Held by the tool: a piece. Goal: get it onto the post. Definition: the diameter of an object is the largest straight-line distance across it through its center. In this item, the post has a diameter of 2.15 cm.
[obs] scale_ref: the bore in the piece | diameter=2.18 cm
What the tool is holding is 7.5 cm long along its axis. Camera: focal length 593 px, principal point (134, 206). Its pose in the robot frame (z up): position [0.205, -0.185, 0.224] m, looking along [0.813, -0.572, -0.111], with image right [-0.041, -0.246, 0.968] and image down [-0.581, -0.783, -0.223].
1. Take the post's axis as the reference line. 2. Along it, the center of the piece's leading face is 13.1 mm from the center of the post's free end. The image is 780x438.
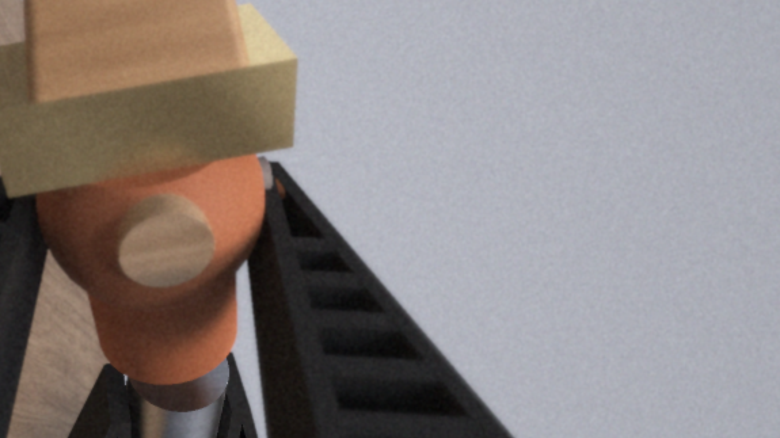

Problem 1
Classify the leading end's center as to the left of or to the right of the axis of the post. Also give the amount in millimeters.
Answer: 3.0 mm left

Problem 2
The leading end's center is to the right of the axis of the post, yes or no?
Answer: no

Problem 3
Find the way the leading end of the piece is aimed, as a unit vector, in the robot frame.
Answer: [0.04, -0.99, -0.12]

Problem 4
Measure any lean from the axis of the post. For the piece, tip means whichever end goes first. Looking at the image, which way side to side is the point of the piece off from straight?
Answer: Right

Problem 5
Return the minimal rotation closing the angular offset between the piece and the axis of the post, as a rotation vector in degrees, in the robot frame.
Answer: [8, 0, 1]

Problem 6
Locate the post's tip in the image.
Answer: (177, 366)

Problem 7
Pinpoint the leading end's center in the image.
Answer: (167, 325)

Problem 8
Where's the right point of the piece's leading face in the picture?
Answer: (237, 327)

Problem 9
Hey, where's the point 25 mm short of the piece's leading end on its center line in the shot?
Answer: (154, 229)

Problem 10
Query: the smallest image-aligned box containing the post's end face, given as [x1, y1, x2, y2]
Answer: [127, 326, 228, 412]

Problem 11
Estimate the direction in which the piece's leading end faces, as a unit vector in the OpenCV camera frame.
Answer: [0.12, 0.78, 0.61]

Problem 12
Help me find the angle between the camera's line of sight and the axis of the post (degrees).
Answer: 37

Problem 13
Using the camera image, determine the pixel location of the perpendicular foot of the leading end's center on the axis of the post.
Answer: (182, 325)

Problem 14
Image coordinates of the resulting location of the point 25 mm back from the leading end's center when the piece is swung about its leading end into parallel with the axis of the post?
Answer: (175, 229)

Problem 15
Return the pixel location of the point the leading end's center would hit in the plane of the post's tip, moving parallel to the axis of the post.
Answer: (163, 366)
